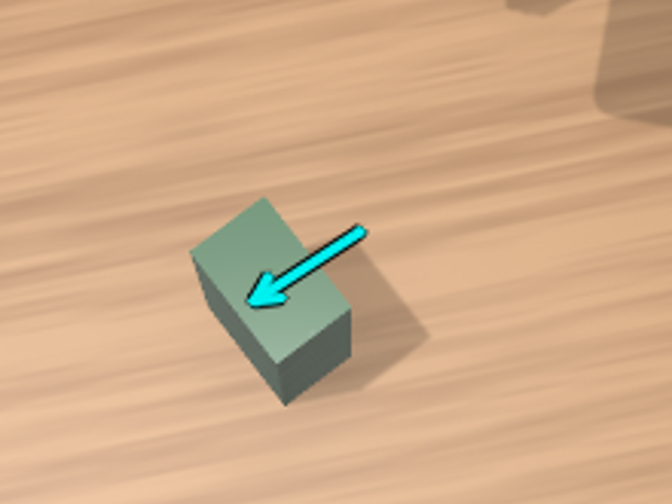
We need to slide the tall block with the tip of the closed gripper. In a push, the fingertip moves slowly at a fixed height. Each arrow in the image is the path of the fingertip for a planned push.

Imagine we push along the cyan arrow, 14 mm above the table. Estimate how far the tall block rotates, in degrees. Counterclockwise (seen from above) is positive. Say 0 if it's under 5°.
39
